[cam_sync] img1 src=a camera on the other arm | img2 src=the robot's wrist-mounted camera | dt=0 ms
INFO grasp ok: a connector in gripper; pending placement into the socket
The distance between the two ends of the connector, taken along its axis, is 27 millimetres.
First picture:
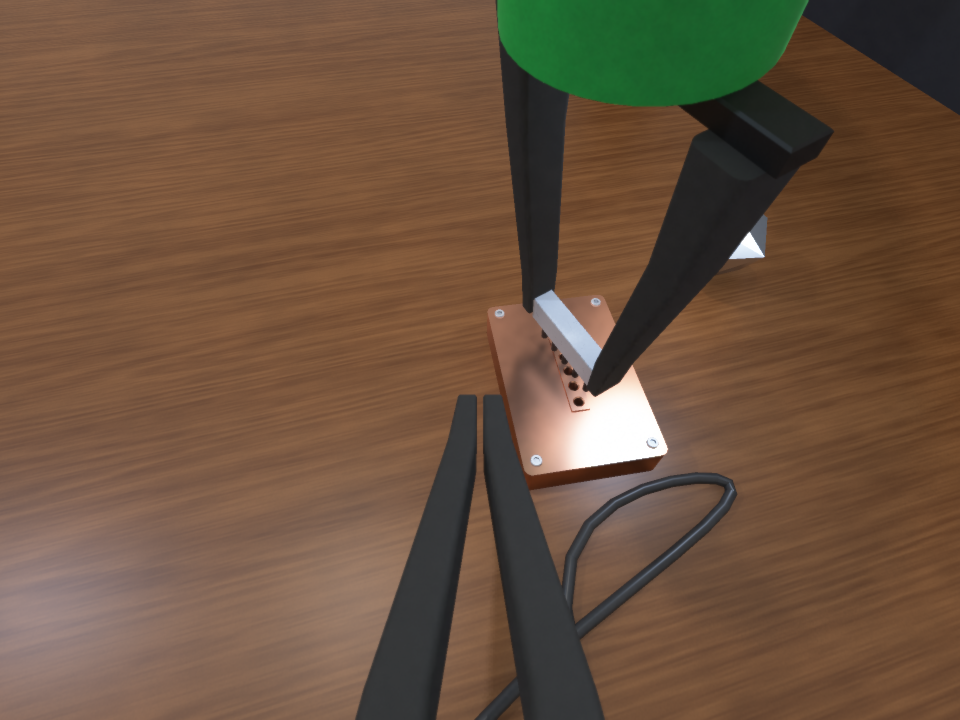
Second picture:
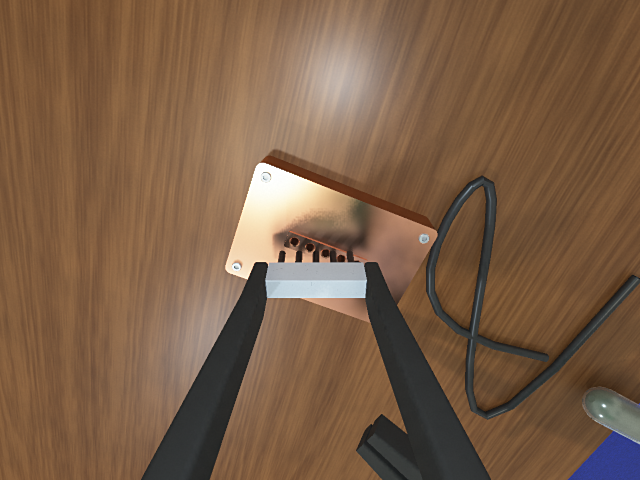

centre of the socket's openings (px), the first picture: [568, 370]
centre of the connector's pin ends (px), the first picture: [564, 361]
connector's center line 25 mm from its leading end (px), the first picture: [570, 331]
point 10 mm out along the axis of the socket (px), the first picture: [572, 358]
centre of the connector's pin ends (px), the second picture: [316, 253]
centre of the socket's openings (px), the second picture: [325, 253]
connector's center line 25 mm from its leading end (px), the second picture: [316, 286]
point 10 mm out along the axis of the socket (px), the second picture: [324, 263]
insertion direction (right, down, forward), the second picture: [0.06, -0.41, 0.91]
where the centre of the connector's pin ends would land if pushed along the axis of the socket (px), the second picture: [316, 252]
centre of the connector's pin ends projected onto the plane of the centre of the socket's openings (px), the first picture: [564, 363]
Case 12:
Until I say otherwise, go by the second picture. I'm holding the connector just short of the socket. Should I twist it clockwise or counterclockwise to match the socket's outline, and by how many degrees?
Clockwise, 21 degrees.
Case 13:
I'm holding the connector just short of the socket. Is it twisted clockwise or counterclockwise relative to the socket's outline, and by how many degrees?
Counterclockwise, 21 degrees.
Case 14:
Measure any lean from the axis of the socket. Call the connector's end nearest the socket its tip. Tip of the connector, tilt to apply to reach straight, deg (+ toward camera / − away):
-6°
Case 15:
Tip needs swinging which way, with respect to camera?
Away from the camera.
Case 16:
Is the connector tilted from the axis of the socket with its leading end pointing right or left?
left
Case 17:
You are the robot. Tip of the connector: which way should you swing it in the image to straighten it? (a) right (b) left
a
